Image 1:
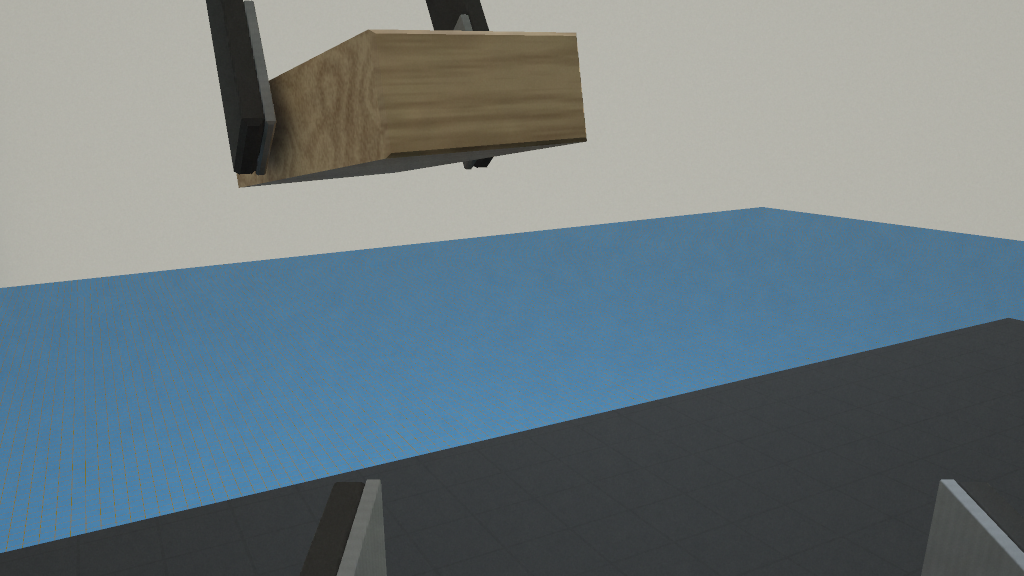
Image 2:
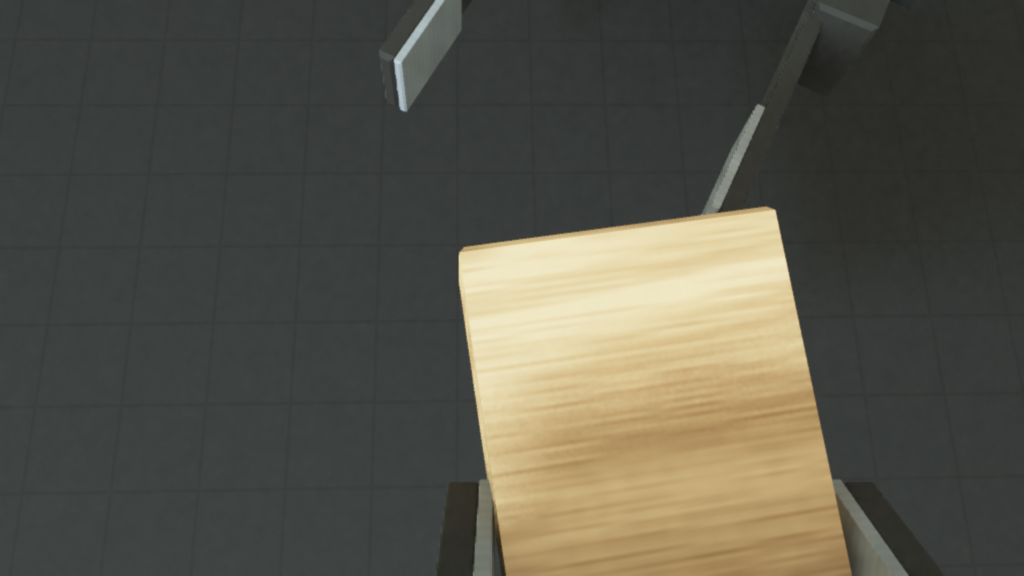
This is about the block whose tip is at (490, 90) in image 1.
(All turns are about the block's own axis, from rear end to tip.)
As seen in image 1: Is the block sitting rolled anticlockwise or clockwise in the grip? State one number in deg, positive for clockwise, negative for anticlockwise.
-4
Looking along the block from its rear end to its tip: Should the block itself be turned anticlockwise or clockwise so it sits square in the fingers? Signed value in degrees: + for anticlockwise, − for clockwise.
4
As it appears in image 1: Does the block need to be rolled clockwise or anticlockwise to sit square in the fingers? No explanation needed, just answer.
clockwise
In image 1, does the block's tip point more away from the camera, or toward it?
toward
